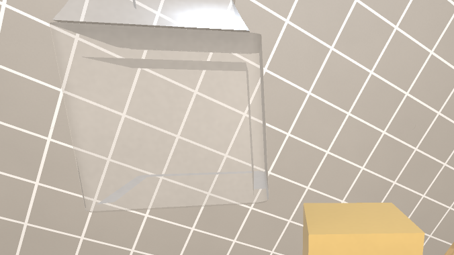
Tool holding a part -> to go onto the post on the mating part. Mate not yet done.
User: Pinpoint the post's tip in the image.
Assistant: (357, 216)
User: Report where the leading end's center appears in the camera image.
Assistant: (194, 187)
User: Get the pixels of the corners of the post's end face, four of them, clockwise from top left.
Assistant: (303, 202), (391, 202), (424, 232), (308, 234)
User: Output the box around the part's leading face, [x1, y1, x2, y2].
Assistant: [80, 170, 269, 214]
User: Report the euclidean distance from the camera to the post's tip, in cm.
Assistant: 6.7 cm
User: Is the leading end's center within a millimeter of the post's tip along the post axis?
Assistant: no
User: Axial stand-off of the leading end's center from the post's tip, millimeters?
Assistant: 5.4 mm
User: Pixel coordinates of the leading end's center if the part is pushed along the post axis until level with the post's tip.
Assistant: (196, 217)
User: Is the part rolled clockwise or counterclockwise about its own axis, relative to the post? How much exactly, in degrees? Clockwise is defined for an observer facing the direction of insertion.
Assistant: counterclockwise, 5°
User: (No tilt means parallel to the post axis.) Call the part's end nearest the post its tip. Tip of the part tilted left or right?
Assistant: Right
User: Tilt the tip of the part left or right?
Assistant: Left
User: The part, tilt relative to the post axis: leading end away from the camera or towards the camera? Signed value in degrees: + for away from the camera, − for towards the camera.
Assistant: 2
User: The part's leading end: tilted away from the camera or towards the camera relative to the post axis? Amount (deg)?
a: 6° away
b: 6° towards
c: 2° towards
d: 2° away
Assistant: d
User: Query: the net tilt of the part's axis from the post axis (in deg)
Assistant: 3°
